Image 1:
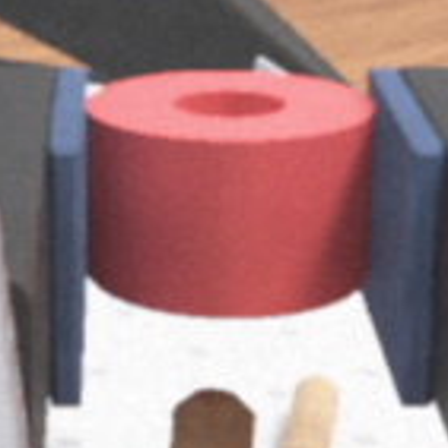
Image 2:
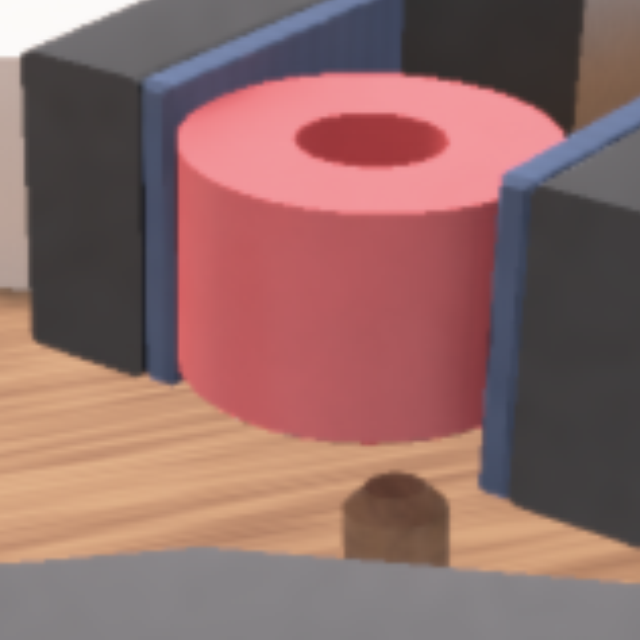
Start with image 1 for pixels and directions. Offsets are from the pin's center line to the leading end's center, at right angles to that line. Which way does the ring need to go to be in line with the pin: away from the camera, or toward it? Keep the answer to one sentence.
It needs to go toward the camera.
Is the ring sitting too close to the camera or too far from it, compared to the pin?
Too far
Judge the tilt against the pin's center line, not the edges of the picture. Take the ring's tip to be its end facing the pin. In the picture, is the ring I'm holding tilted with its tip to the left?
No
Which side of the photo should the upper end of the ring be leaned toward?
The right.
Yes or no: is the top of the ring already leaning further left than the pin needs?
yes
